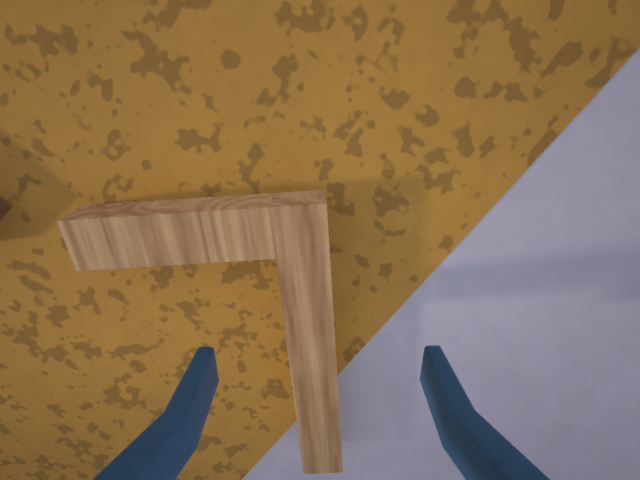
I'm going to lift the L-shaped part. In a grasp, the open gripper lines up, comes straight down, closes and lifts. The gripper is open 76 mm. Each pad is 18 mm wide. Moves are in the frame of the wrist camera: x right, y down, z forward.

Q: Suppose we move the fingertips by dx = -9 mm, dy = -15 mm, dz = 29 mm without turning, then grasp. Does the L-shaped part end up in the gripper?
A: Yes.

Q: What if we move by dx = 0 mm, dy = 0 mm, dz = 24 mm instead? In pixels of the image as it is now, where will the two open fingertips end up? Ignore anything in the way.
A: (232, 346) and (406, 345)

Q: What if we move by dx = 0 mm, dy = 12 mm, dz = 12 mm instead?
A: (225, 384) and (413, 383)

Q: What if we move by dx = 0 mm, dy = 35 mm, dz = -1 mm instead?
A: (216, 460) and (422, 458)

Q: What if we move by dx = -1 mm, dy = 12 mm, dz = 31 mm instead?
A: (233, 369) and (399, 368)

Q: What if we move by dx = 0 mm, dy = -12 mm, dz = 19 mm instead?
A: (229, 320) and (409, 319)

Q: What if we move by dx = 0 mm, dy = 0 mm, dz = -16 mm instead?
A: (203, 382) and (435, 380)
